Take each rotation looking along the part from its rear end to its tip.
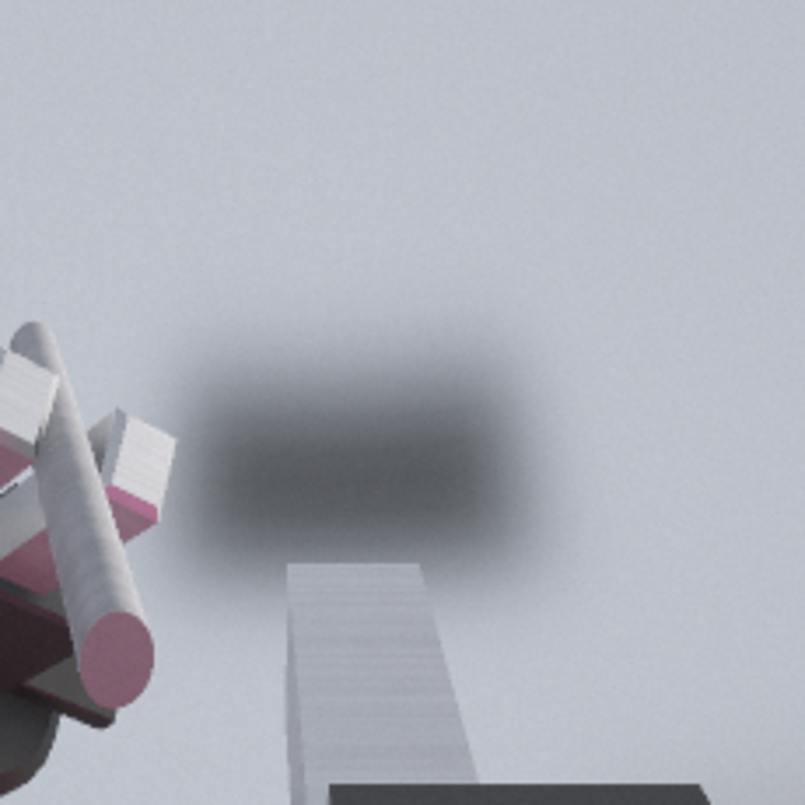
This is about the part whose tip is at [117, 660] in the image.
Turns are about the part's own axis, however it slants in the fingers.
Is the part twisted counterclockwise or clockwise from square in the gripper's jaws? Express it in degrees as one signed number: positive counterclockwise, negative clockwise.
-31
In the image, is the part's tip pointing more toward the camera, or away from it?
toward
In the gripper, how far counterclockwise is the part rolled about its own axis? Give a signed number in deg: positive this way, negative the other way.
-31
